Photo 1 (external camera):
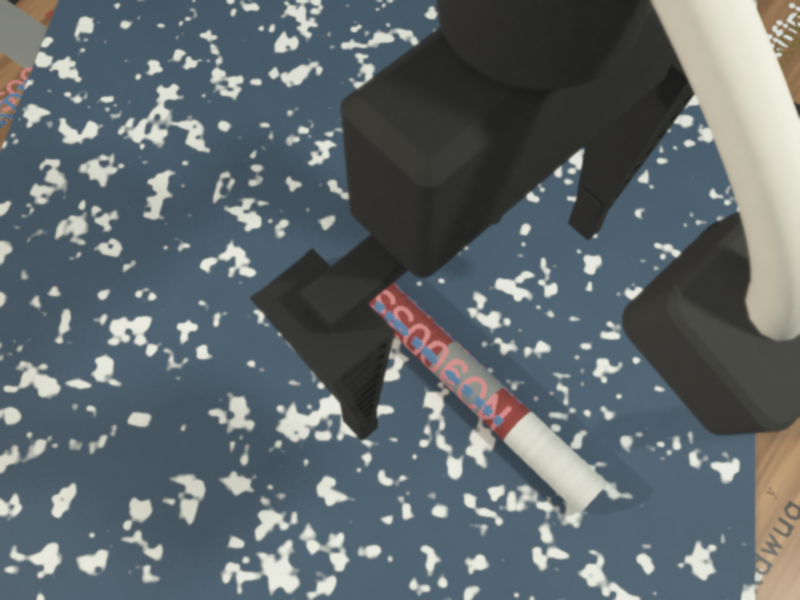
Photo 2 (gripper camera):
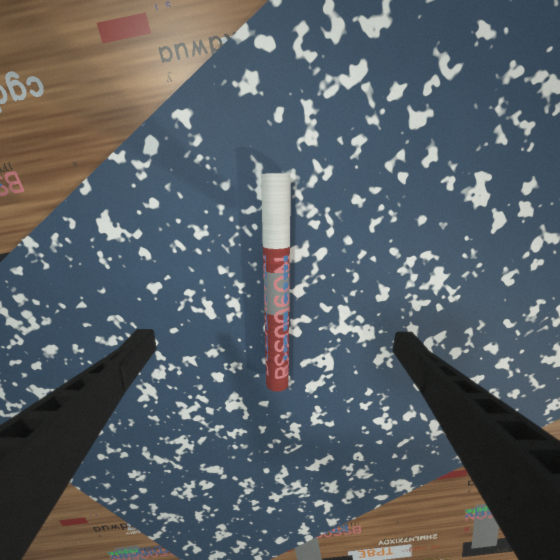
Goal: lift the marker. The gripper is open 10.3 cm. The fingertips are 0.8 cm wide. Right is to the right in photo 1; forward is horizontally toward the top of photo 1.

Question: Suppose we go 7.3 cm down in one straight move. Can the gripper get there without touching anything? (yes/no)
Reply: no
